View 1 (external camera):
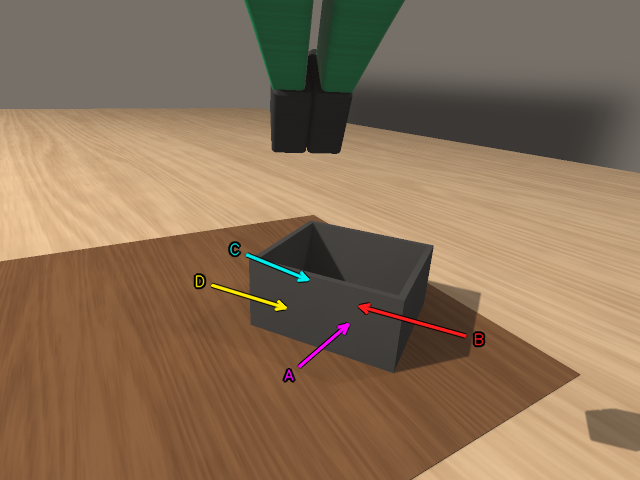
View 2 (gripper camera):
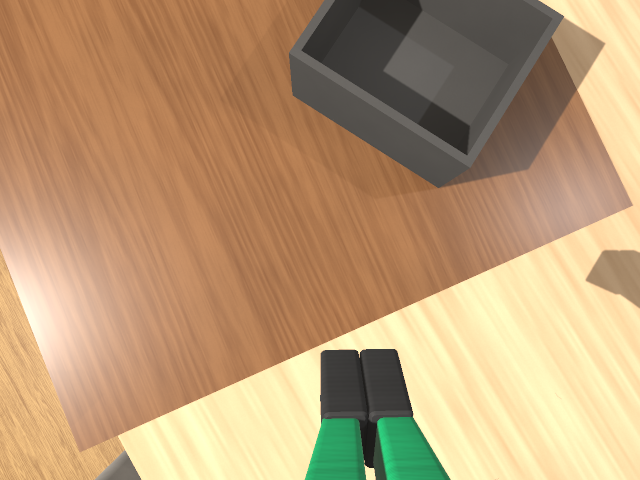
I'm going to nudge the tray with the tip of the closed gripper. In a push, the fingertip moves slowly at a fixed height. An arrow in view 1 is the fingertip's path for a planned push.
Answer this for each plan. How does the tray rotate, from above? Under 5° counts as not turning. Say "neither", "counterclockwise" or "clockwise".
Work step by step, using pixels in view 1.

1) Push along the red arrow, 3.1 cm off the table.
Center of mass: (344, 290)
Path: (465, 335) to (360, 306)
Looking along the push, its line passes 3.4 cm left of the center of mass.
Pushing on the left turns it clockwise.
Answer: clockwise
